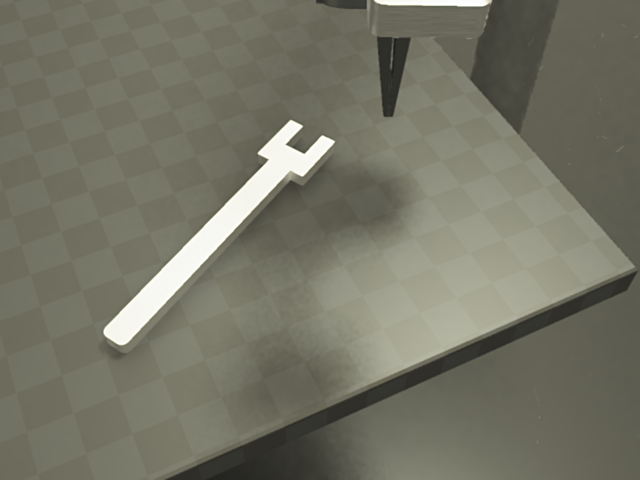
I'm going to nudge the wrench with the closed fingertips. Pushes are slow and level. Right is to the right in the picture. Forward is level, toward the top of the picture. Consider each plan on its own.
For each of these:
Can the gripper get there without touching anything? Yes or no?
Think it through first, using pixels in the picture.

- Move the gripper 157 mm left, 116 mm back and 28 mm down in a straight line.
Path of the gripper's tip: [387, 115] to [145, 274]
Height above the table: 62 mm to 34 mm
Nothing is in the way.
Answer: Yes

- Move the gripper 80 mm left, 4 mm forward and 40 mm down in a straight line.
Path of the gripper's tip: [387, 115] to [274, 150]
Height above the table: 62 mm to 22 mm
Nothing is in the way.
Answer: Yes

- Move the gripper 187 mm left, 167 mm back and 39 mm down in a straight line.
Path of the gripper's tip: [387, 115] to [87, 353]
Height above the table: 62 mm to 22 mm
Nothing is in the way.
Answer: Yes
